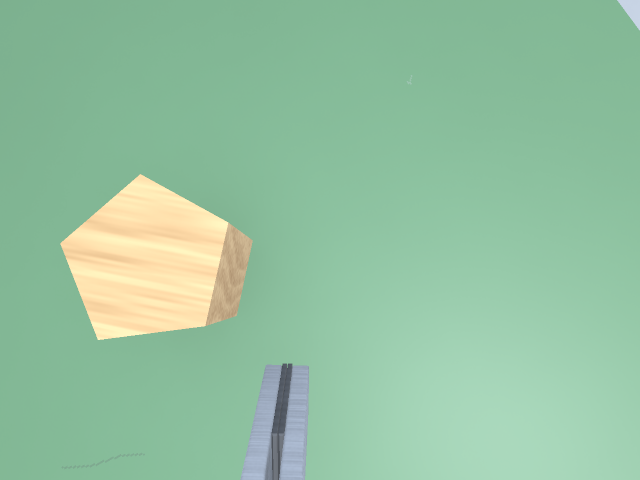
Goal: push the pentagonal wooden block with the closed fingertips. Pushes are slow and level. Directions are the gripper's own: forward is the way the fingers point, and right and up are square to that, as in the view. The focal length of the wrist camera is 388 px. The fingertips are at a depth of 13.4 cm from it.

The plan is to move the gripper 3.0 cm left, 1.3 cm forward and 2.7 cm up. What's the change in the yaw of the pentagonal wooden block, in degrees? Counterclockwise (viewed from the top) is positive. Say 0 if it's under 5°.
0

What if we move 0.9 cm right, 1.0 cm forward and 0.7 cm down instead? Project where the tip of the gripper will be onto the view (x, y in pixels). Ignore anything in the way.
(313, 385)

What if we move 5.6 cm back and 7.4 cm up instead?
(251, 240)

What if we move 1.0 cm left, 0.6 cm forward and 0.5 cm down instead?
(262, 385)
